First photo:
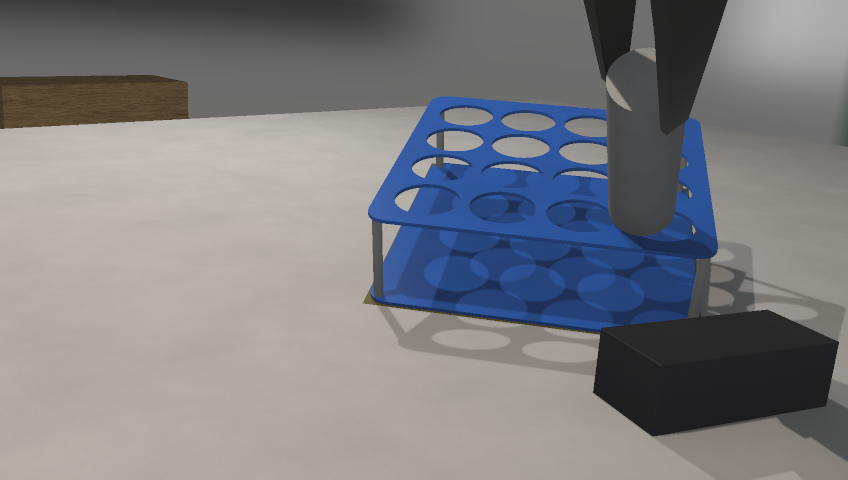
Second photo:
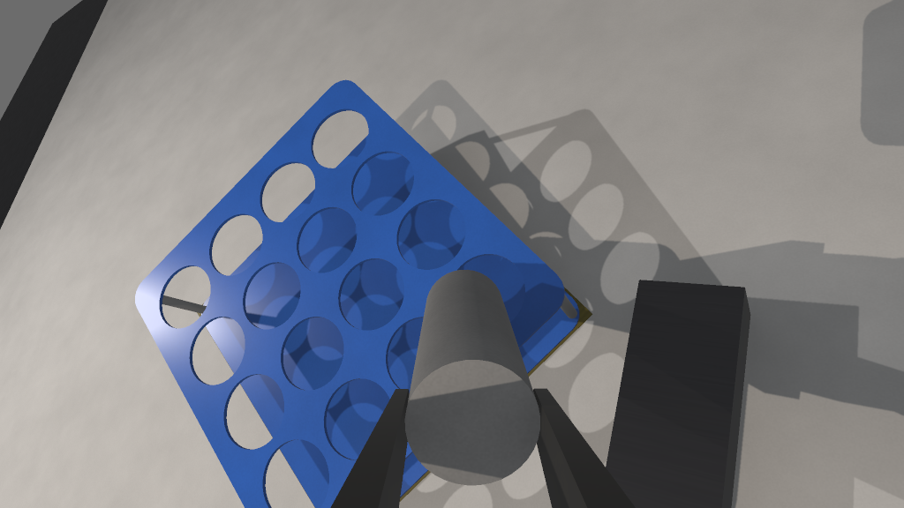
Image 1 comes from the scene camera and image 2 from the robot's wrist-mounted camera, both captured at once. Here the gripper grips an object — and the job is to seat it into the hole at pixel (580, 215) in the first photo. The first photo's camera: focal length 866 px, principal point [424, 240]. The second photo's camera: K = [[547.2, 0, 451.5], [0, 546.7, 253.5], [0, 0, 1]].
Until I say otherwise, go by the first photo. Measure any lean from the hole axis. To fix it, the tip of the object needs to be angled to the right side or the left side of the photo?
It needs to be angled to the left side.
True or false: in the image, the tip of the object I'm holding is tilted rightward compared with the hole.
True
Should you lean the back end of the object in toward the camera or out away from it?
away
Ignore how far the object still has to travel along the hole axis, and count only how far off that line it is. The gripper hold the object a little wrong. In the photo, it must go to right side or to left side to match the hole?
Left side
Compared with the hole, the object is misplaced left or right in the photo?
Right
